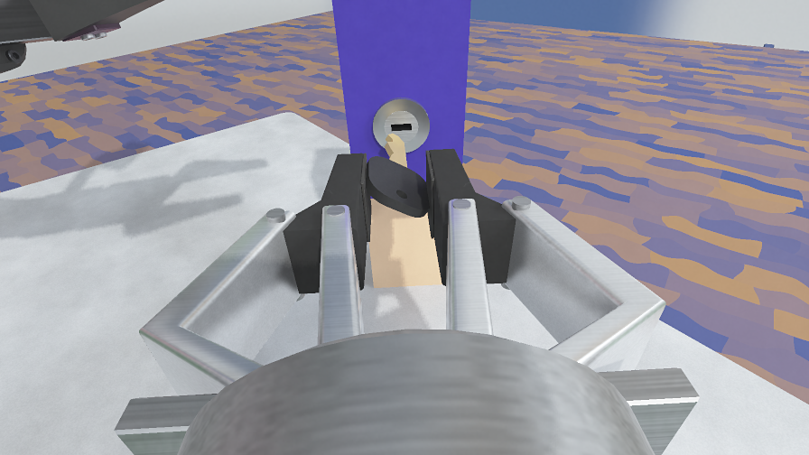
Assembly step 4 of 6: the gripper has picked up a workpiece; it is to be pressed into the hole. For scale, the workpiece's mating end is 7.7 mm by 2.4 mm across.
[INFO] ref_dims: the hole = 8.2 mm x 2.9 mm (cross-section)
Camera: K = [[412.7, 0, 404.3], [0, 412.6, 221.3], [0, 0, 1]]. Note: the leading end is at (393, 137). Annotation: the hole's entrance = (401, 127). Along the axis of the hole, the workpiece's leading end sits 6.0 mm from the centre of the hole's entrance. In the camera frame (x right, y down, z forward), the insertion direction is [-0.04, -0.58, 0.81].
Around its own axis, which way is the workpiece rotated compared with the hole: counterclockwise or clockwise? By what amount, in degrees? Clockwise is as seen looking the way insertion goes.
31° clockwise
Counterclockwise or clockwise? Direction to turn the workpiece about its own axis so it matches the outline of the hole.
counterclockwise
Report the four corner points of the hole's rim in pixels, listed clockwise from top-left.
(391, 124), (411, 123), (411, 130), (391, 131)
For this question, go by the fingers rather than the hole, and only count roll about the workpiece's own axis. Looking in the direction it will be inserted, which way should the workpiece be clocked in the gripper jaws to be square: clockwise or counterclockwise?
Counterclockwise
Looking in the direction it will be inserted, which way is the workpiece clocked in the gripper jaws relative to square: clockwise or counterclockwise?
Clockwise
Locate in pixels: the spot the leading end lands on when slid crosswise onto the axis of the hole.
(401, 133)
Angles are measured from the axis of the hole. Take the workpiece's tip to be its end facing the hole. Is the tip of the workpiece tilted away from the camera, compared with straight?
No
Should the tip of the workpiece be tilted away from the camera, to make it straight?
Yes
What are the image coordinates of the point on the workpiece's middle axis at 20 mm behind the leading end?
(396, 163)
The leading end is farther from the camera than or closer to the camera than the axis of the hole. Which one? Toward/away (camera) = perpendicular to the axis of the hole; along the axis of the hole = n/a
farther
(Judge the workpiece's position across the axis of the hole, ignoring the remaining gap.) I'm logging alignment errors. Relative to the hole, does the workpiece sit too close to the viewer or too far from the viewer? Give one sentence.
It sits too far from the viewer.
